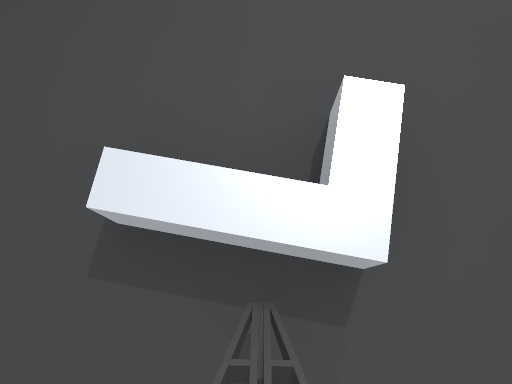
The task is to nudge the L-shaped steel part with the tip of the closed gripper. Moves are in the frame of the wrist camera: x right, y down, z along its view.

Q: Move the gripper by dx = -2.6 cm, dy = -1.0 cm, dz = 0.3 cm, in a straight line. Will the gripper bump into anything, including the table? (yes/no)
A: no

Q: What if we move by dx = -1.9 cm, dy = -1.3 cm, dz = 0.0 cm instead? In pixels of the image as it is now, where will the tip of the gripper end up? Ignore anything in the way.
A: (206, 271)

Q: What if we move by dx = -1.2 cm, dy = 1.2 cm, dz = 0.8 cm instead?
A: (228, 335)

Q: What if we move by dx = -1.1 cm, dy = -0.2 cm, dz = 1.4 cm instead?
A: (231, 290)

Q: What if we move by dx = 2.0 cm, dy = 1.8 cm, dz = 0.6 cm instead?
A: (315, 351)
